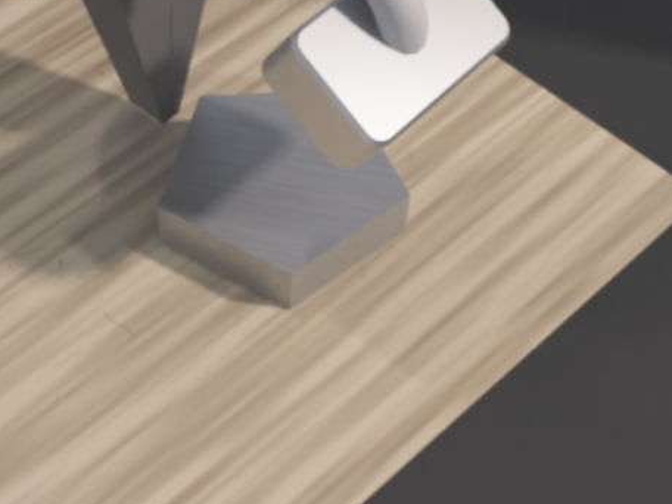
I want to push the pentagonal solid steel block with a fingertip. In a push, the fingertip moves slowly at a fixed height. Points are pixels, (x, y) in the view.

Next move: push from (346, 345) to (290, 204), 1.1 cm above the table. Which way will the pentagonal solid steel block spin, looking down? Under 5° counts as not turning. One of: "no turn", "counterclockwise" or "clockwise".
no turn
